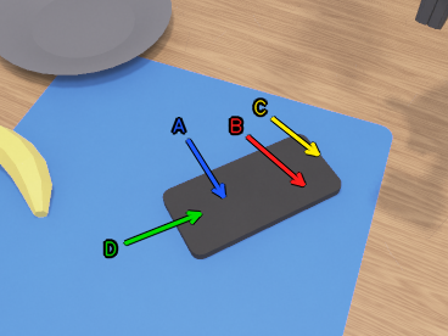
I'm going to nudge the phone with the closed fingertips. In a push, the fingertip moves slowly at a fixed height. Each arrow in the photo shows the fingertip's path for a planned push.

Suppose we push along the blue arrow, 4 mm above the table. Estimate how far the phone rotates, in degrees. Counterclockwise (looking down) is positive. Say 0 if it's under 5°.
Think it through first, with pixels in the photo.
The push goes from (188, 140) to (223, 195).
In the photo, it goes mostly down.
The center of mass is at (253, 192).
The push's line passes left of the center of mass.
Pushing down, left of the center of mass, turns it counterclockwise.
Answer: 22
